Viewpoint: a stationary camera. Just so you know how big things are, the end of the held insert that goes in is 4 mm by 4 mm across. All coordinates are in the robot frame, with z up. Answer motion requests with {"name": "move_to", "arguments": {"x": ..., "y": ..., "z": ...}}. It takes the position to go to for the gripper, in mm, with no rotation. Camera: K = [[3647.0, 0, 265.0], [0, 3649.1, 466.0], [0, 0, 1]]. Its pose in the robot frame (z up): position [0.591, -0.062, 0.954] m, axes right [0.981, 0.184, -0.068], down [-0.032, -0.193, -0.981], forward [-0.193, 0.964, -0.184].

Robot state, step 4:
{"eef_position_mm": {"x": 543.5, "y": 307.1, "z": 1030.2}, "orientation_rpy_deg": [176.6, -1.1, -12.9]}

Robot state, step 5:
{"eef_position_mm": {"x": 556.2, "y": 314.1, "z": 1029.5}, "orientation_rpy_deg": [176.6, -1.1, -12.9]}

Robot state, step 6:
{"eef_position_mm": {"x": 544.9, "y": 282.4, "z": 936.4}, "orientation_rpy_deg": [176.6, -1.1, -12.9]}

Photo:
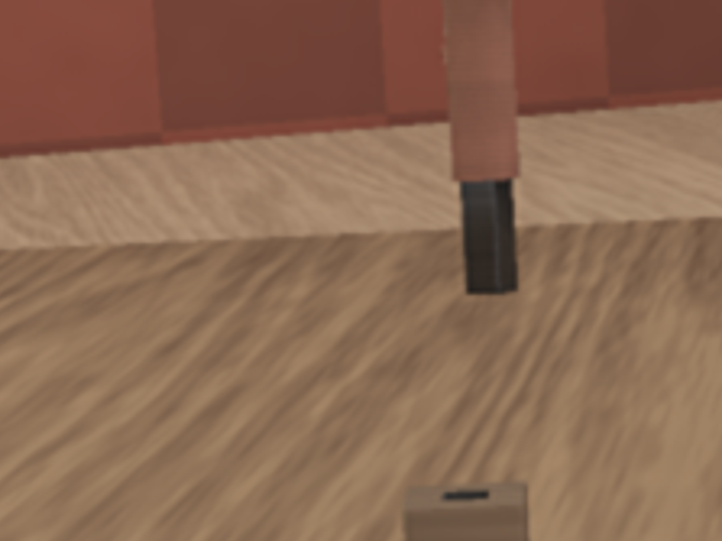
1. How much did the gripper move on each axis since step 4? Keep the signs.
{"x": 1.4, "y": -24.7, "z": -93.8}
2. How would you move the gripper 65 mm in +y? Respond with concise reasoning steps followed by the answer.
Now at {"x": 544.9, "y": 282.4, "z": 936.4}
Move by {"x": 0.0, "y": 65.0, "z": 0.0}
x: 544.9 + 0.0 = 544.9
y: 282.4 + 65.0 = 347.4
z: 936.4 + 0.0 = 936.4
Answer: {"name": "move_to", "arguments": {"x": 544.9, "y": 347.4, "z": 936.4}}
